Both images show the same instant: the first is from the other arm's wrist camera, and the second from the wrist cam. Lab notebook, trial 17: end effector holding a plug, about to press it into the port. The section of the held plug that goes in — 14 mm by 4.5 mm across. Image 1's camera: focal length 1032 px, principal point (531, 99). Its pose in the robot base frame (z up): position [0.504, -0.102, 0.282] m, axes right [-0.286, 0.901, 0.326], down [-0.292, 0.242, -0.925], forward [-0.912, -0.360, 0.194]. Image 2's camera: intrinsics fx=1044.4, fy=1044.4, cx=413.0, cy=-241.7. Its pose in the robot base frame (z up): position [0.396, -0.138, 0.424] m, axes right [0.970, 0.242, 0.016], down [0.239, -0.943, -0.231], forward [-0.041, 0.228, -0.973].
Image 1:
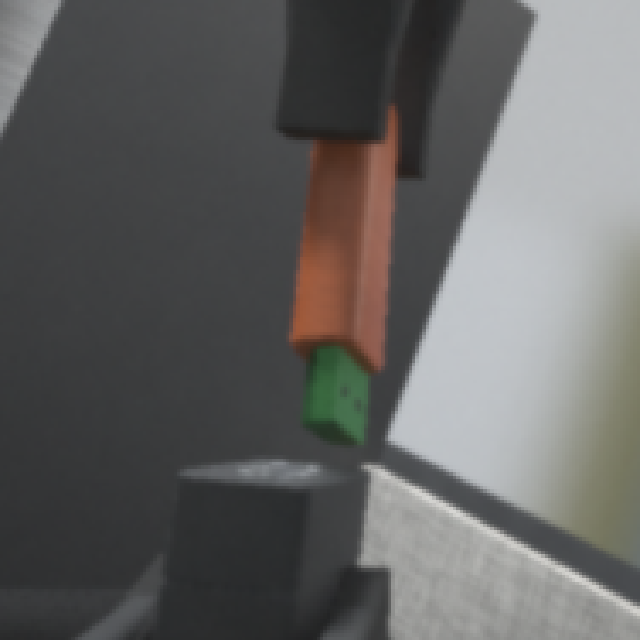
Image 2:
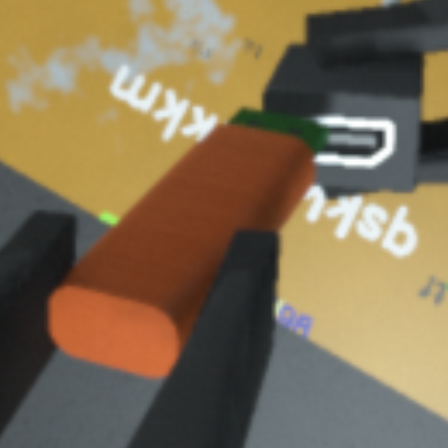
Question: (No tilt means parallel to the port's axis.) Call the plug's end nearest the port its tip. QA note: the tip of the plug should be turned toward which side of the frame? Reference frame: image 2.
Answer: Left

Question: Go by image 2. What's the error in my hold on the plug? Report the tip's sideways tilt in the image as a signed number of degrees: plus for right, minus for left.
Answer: 11°

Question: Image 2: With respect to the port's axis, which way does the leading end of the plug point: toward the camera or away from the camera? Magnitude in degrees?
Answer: toward, 10°

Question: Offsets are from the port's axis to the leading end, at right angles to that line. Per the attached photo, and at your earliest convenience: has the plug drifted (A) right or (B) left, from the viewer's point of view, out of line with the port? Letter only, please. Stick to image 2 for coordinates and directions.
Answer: B

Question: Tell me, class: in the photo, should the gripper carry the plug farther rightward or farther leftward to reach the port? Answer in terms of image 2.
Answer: It should carry it farther rightward.

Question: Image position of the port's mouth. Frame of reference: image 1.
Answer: (283, 470)

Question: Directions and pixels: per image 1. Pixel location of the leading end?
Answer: (331, 434)

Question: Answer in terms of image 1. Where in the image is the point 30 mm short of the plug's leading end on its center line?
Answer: (351, 206)

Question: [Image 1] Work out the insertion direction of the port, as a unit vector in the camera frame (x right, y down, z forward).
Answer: [-0.08, 0.96, -0.27]

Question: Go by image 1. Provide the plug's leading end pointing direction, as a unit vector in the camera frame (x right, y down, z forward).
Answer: [0.00, 0.87, -0.50]

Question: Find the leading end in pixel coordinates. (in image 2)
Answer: (285, 128)

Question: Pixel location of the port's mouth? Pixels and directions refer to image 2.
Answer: (339, 140)

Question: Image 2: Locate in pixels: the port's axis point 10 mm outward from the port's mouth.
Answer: (331, 167)

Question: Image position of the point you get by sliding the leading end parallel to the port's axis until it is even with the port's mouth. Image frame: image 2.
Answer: (289, 119)

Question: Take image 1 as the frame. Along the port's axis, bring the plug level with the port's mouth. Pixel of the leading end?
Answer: (326, 468)

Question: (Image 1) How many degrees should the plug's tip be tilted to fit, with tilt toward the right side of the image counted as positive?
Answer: -2°

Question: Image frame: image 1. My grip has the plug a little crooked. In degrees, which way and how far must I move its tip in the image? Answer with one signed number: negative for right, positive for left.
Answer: 2°
